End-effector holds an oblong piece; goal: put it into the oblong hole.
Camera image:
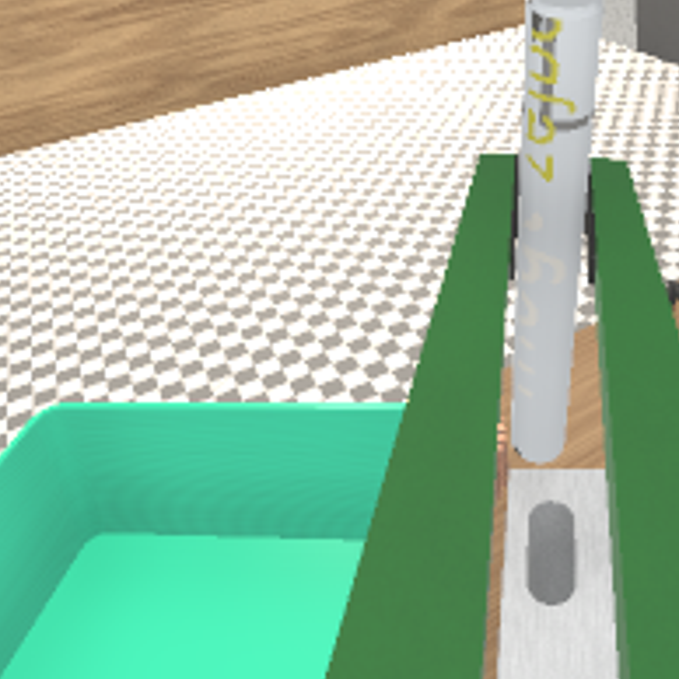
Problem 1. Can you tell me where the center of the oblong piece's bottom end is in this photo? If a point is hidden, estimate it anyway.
[537, 408]

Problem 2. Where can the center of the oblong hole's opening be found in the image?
[551, 549]

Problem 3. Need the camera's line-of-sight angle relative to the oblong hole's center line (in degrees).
39 degrees

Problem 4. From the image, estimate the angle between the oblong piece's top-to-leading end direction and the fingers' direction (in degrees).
90 degrees

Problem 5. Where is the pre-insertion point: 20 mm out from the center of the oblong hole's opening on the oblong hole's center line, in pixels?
[546, 489]

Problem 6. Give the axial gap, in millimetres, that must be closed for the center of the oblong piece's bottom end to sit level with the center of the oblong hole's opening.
47 mm

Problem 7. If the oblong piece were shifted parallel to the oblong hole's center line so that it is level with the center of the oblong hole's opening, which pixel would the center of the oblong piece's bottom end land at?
[550, 558]

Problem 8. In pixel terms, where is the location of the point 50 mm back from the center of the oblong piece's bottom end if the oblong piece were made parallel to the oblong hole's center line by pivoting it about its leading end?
[521, 216]

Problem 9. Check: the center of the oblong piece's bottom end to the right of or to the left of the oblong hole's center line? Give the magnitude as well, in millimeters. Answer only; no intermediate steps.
0 mm

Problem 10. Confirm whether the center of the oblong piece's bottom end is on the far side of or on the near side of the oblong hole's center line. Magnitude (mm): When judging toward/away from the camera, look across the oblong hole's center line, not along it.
Near side, 3 mm

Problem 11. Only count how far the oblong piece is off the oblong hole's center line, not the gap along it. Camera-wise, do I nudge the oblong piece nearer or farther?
farther

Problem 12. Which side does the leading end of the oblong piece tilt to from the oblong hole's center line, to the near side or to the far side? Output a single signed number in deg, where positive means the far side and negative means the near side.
11

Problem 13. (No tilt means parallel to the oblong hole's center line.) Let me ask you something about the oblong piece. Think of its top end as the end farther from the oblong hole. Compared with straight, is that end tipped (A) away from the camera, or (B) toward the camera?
B

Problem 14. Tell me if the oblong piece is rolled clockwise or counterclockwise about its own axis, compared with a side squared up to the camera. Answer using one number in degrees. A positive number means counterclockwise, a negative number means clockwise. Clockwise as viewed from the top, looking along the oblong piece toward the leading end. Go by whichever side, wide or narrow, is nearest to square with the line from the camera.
2
